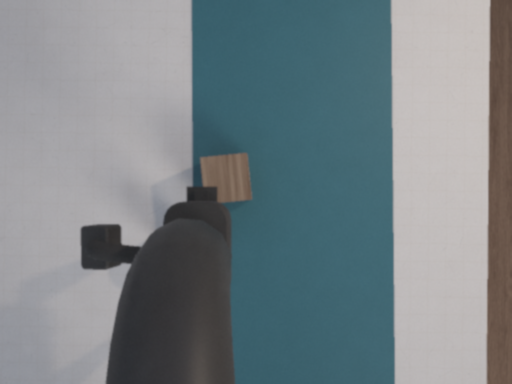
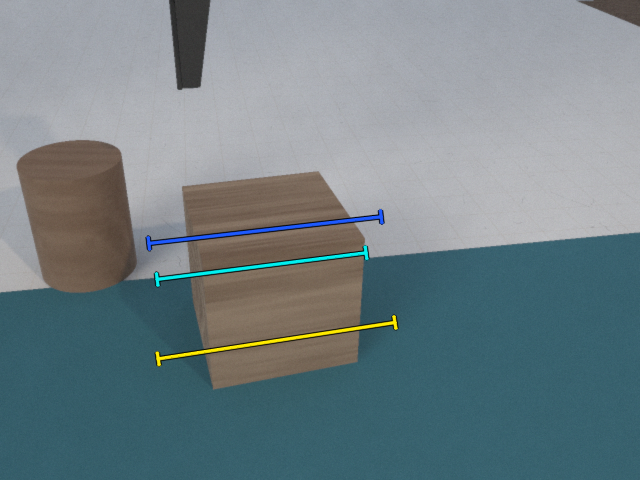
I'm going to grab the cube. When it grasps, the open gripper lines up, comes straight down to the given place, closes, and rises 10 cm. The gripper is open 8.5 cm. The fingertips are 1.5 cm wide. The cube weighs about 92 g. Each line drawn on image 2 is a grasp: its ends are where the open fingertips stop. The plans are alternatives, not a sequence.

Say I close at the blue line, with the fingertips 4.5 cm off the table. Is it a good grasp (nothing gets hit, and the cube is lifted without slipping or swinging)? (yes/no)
yes

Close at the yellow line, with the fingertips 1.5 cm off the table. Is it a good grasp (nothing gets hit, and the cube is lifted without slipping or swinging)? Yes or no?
Yes
